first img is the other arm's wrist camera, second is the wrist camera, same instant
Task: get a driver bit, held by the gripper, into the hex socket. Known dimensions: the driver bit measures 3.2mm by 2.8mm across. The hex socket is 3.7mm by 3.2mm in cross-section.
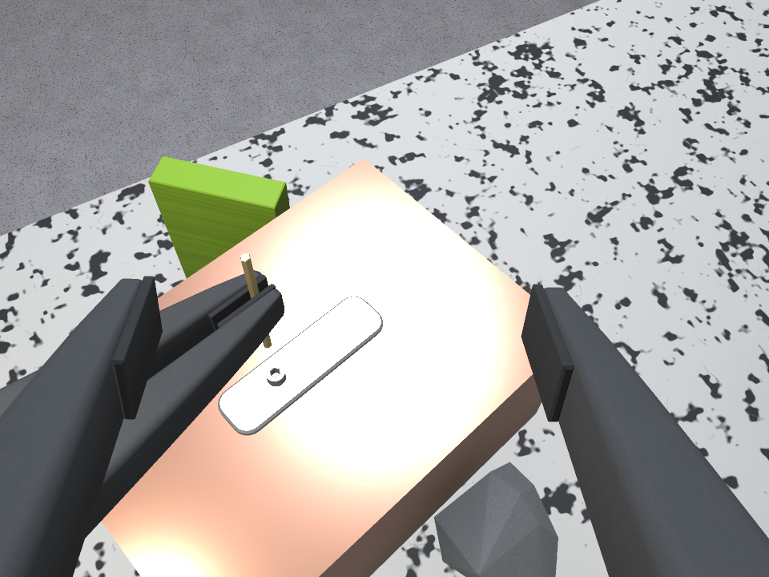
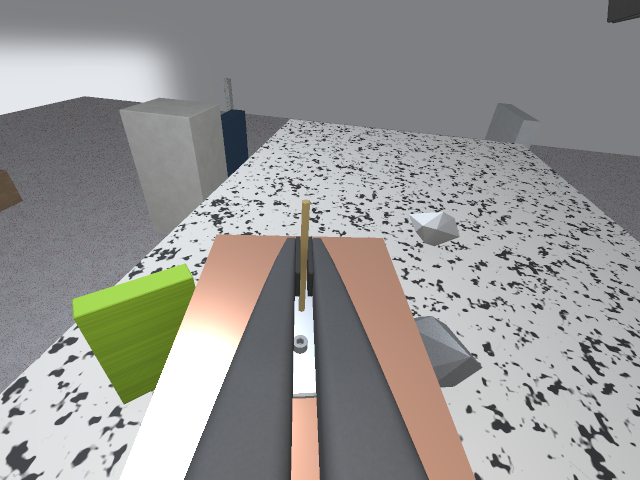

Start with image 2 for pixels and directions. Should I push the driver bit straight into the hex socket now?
Yes. It's lined up and straight, so slide it straight in.
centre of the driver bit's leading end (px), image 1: (267, 344)
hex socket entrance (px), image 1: (275, 372)
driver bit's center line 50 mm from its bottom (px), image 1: (247, 266)
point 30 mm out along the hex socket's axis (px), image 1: (265, 334)
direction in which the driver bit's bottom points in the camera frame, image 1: [-0.02, 0.53, 0.85]
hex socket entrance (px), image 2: (300, 341)
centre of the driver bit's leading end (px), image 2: (301, 309)
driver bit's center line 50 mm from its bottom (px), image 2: (305, 213)
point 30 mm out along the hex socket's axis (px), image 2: (301, 298)
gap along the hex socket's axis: 22.8 mm
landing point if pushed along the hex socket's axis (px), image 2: (300, 341)
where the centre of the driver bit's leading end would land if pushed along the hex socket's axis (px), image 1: (274, 372)
